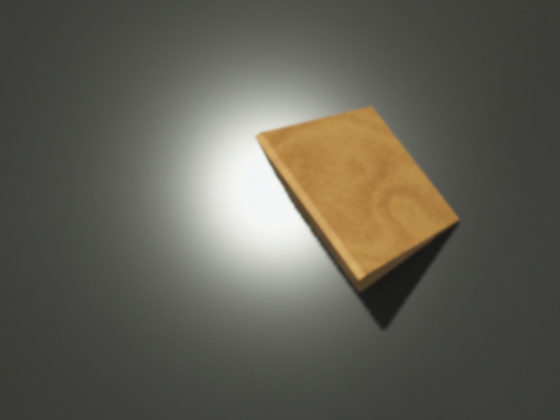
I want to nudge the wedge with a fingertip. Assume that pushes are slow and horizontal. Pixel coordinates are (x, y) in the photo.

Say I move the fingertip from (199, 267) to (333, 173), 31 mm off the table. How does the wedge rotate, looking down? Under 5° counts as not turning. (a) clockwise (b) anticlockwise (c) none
a
